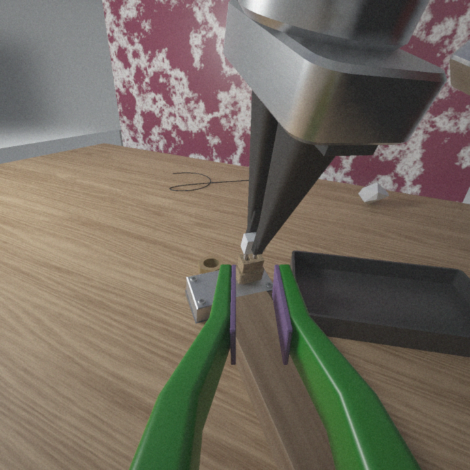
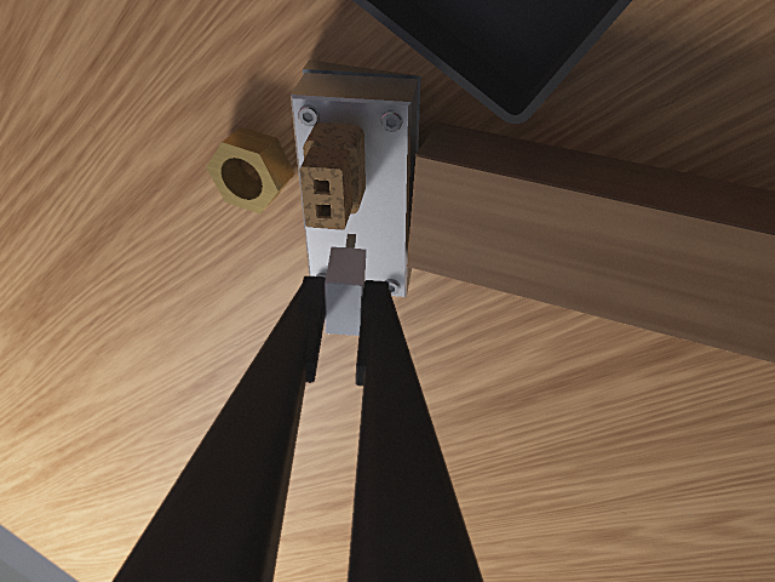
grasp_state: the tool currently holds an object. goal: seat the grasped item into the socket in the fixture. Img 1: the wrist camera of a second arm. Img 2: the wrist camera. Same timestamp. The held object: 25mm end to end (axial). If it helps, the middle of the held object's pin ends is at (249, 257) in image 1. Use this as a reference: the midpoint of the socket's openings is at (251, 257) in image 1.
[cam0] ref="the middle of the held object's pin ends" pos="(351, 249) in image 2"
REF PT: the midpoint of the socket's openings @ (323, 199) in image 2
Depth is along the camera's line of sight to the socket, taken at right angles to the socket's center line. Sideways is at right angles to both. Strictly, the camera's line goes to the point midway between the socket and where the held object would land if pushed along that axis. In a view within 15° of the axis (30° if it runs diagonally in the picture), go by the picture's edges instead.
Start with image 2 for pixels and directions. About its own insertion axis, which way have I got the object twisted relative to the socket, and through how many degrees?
Clockwise, through 4 degrees.
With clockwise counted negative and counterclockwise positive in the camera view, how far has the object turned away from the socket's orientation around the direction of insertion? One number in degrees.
-4°
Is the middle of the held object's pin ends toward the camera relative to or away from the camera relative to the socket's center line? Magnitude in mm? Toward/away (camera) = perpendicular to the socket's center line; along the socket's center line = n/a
4 mm away
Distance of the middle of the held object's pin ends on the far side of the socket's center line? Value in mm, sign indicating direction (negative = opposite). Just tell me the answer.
+4
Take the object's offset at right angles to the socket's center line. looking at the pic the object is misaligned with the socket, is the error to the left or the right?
to the right
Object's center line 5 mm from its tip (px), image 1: (251, 253)
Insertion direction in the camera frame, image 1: [-0.12, 0.77, 0.63]
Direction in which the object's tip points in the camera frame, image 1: [-0.16, 0.69, 0.71]
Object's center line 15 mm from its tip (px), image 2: (346, 283)
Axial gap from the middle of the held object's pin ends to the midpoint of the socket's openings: 12 mm
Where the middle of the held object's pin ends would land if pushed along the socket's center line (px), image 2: (358, 226)
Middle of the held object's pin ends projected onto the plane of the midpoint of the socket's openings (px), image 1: (247, 267)
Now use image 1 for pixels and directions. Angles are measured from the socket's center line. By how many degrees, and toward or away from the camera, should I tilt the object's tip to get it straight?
5 degrees, toward the camera.
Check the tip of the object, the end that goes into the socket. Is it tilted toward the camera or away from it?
Away from it
